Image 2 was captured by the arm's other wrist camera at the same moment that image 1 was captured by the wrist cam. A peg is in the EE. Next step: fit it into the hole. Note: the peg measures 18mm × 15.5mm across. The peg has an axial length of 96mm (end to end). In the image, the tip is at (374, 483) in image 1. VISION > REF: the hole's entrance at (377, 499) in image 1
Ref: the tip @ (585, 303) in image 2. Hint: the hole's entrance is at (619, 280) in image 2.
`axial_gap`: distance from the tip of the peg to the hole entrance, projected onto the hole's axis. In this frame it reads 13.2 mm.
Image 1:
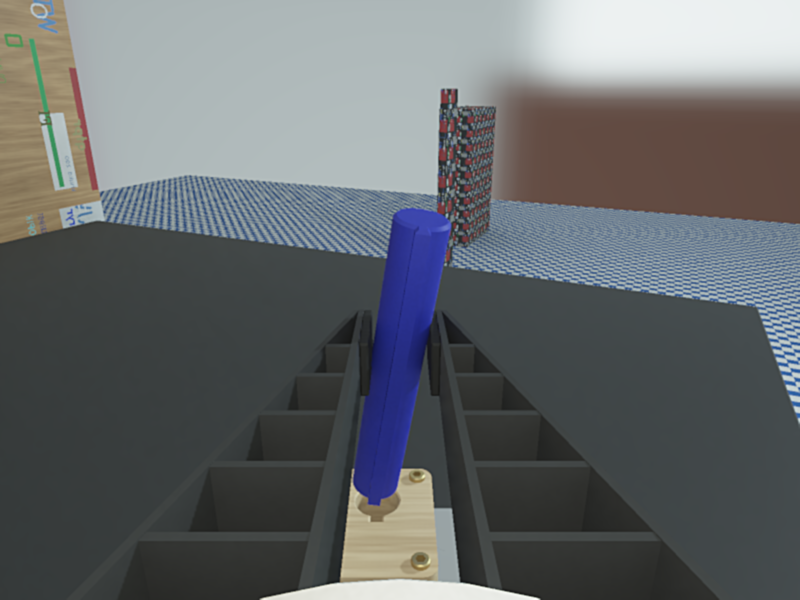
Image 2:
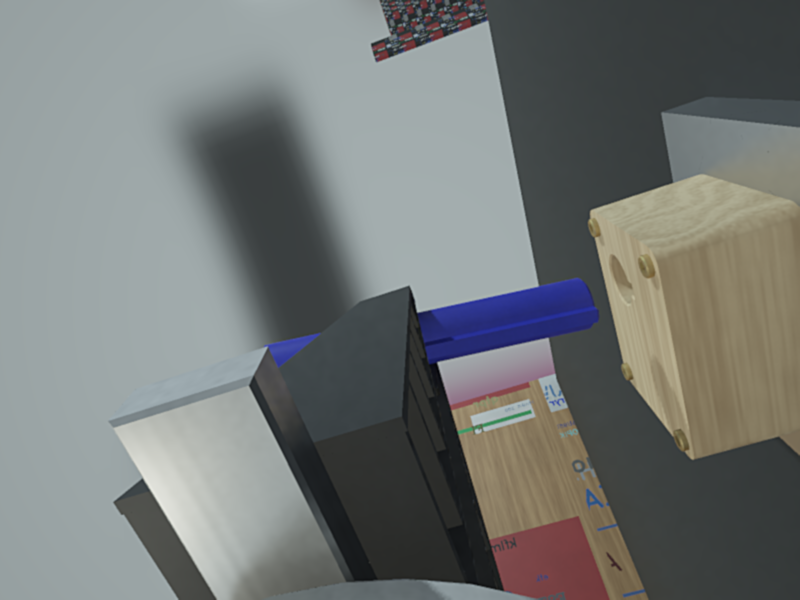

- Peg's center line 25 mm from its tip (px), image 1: (385, 426)
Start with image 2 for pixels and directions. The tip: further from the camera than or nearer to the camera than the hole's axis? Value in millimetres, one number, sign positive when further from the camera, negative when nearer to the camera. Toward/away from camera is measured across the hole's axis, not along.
-7
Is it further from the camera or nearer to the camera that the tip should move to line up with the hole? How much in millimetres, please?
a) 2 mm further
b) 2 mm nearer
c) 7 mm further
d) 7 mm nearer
c
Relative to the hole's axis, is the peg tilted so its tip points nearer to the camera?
No
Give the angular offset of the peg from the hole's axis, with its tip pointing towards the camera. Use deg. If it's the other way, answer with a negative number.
-10
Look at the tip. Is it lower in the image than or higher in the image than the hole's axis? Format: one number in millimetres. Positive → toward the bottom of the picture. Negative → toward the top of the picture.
+3
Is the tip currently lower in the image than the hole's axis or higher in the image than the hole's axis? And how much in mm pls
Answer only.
Lower, 3 mm
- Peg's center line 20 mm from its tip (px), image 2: (520, 317)
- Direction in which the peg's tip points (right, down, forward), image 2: [0.98, -0.21, 0.05]
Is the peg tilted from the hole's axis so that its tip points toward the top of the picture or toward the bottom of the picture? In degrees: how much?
Down, 5°
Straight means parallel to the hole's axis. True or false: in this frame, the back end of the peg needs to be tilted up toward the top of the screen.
False
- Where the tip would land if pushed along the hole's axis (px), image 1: (375, 514)
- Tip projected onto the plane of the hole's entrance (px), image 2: (629, 289)
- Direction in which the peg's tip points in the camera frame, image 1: [-0.15, 0.87, 0.46]
